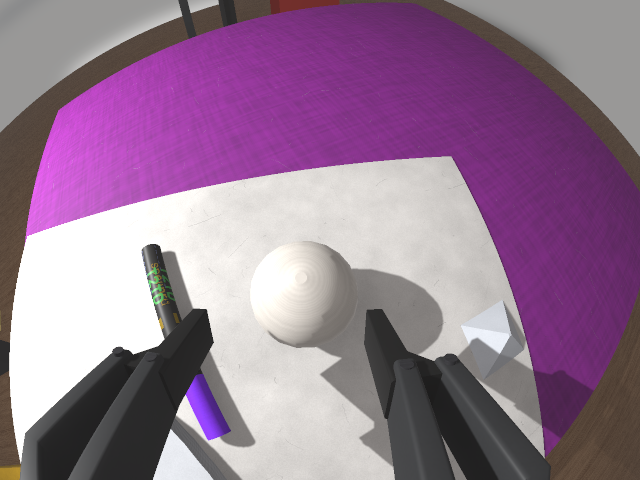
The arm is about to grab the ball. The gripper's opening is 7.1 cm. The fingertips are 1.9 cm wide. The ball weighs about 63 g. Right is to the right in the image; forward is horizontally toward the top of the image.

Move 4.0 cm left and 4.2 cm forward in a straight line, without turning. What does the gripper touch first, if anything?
The ball
